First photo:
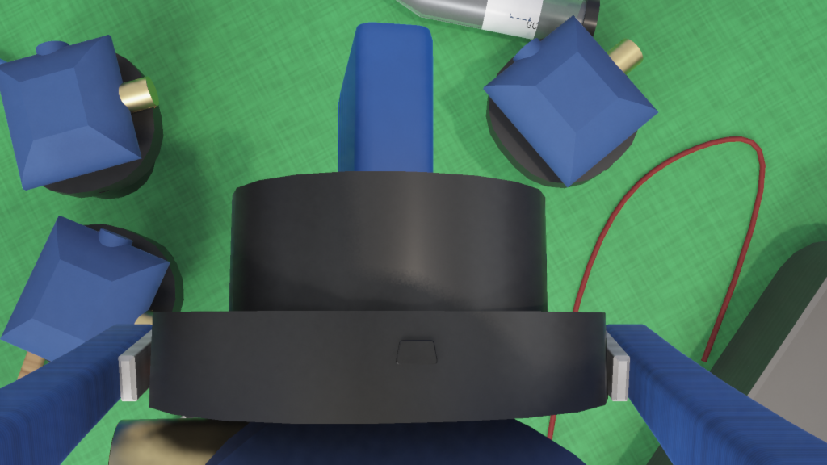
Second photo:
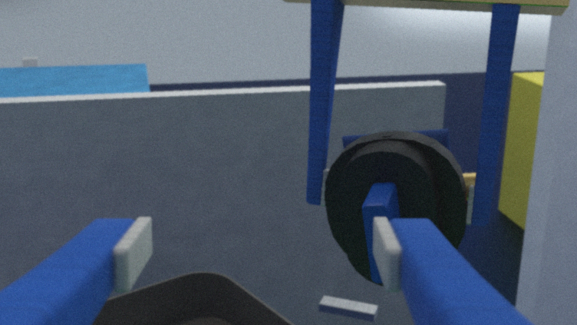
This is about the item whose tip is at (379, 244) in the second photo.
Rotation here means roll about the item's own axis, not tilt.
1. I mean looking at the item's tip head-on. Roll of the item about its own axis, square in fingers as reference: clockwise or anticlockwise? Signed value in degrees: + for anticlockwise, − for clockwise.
10
